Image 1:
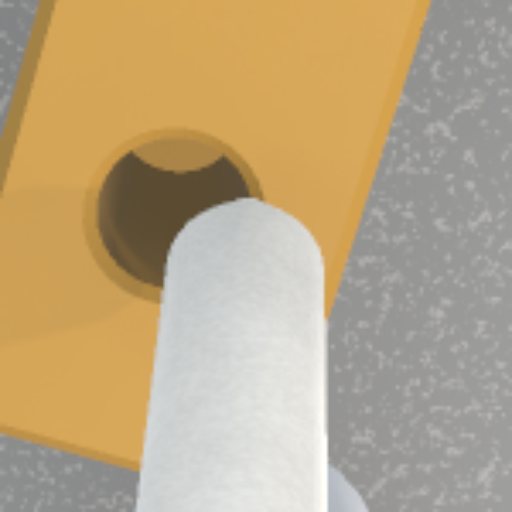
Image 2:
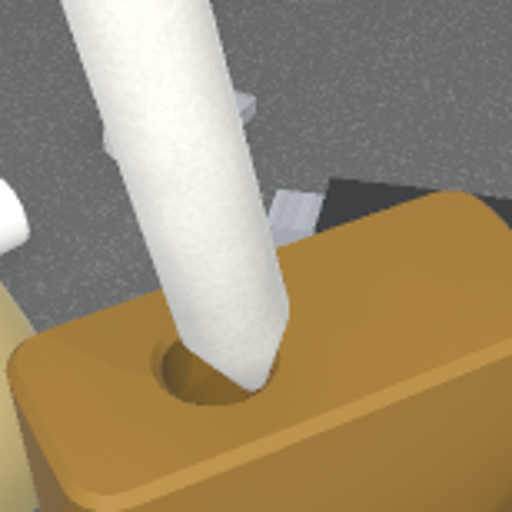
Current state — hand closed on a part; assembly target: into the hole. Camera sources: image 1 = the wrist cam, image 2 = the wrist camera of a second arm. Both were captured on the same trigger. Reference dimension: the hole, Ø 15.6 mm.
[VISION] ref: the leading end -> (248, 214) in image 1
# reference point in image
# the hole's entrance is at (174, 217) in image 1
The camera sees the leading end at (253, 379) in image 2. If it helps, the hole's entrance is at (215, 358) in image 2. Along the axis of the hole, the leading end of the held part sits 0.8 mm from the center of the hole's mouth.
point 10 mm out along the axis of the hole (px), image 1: (173, 244)
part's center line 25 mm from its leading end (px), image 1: (241, 331)
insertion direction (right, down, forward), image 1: [0.00, -0.27, 0.96]
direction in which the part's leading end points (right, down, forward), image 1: [0.04, -0.43, 0.90]
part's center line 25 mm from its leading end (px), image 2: (214, 255)
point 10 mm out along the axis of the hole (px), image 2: (210, 306)
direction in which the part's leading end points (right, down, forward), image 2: [0.18, 0.65, 0.74]
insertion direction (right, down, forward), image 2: [0.03, 0.72, 0.69]
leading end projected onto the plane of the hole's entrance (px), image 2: (253, 383)
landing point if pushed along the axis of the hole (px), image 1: (248, 212)
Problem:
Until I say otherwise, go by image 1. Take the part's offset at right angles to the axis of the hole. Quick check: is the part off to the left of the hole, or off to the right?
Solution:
It's off to the right.
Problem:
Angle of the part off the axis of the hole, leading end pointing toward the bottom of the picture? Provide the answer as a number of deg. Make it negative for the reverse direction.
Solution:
-10
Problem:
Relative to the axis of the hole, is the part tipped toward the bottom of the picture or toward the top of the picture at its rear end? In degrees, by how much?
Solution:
10° down
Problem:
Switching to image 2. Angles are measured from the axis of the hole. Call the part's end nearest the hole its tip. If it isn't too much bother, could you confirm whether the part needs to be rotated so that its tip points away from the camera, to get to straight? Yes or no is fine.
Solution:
No
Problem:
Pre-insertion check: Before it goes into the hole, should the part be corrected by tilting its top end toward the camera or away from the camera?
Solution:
Its top end should be tilted 4° away from the camera.
